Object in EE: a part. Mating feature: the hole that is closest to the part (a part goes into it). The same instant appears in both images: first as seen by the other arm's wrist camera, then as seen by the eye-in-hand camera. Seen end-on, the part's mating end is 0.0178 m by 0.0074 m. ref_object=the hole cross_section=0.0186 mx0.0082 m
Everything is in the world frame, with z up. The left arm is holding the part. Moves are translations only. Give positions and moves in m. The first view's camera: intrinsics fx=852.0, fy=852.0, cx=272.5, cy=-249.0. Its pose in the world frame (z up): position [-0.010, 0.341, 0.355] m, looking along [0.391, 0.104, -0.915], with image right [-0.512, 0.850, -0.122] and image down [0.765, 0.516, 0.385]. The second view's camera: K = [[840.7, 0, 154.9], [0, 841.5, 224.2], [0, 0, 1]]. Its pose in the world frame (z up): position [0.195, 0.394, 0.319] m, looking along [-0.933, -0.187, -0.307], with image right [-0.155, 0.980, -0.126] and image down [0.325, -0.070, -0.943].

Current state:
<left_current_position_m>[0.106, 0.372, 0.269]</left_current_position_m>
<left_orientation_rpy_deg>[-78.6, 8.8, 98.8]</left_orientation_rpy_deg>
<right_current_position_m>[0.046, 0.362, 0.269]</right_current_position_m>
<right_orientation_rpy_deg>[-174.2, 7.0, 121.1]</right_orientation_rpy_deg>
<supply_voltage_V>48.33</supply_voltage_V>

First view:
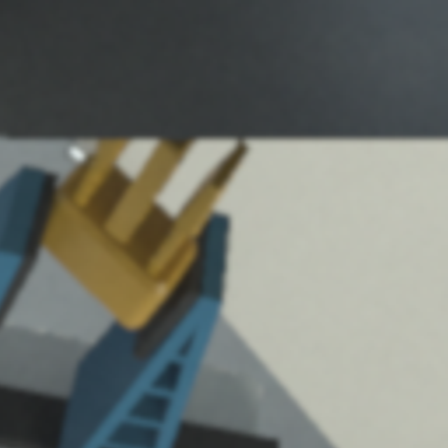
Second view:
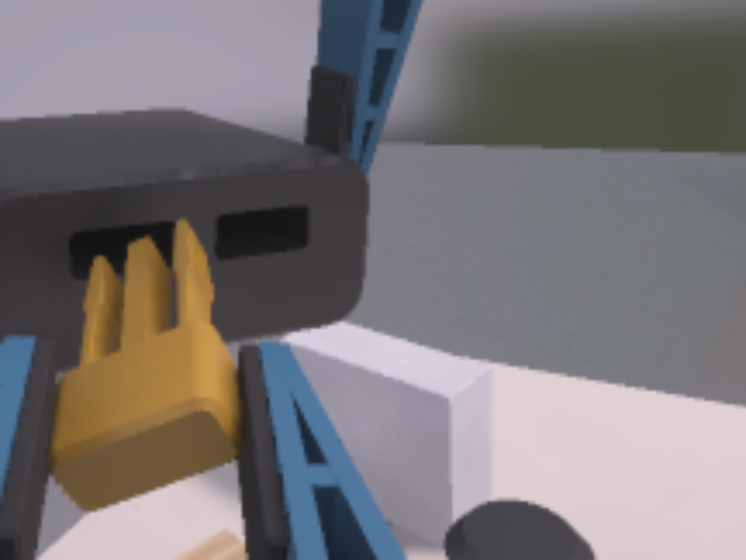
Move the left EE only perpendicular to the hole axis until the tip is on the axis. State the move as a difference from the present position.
[0.001, -0.001, -0.001]

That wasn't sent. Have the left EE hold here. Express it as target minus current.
[0.000, 0.000, 0.000]
